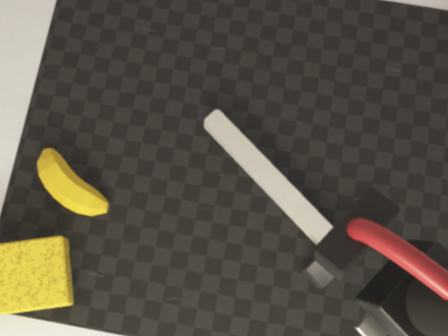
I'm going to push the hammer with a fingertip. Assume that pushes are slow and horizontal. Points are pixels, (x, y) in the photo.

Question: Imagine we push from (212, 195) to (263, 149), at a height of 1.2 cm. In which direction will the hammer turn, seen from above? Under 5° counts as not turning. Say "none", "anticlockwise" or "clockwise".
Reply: clockwise
